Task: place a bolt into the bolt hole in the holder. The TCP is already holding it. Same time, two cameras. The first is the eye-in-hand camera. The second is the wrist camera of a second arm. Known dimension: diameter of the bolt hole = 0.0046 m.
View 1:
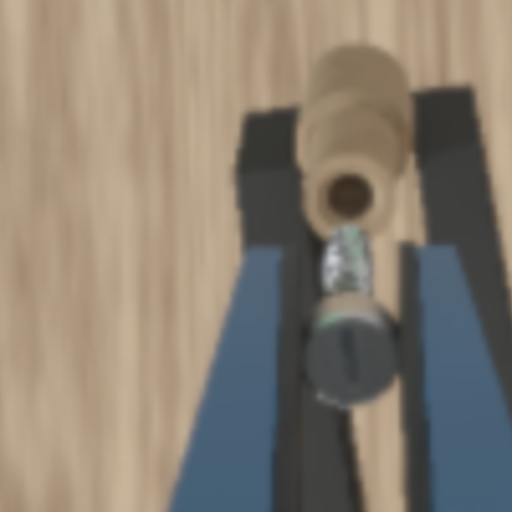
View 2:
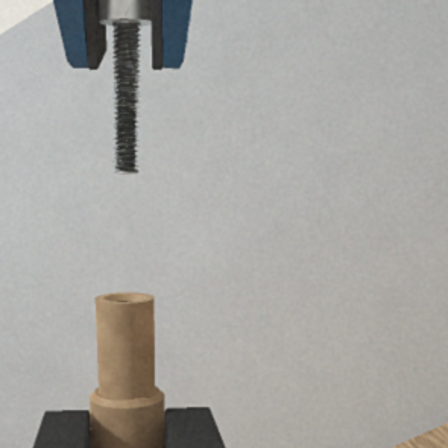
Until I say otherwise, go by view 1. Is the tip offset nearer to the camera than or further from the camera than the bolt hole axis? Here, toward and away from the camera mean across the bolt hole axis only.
Nearer

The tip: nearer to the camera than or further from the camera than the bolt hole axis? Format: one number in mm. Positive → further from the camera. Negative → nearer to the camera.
-2.5

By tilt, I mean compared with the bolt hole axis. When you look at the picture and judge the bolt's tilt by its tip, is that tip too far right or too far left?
The tip is too far left.

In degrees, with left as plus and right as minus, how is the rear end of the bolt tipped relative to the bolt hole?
-2°

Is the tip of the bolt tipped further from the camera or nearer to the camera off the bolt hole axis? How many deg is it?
1 deg further
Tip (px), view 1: (349, 245)
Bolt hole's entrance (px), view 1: (350, 199)
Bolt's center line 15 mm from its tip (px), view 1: (350, 317)
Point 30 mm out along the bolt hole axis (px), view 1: (341, 335)
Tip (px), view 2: (125, 173)
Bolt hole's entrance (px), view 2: (124, 297)
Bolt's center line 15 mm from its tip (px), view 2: (126, 58)
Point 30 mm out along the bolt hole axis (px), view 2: (119, 77)
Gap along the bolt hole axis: 17.6 mm
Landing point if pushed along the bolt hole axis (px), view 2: (128, 294)
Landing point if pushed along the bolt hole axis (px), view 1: (353, 174)

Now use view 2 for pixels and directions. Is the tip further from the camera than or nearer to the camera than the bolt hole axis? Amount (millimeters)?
2.4 mm further

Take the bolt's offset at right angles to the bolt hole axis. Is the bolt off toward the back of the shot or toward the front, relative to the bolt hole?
Toward the back
